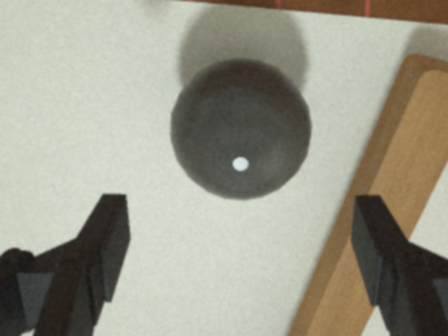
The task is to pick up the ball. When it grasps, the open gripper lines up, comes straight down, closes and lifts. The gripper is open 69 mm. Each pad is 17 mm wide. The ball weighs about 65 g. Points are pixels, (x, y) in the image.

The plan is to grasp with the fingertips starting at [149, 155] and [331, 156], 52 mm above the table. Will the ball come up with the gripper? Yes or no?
No
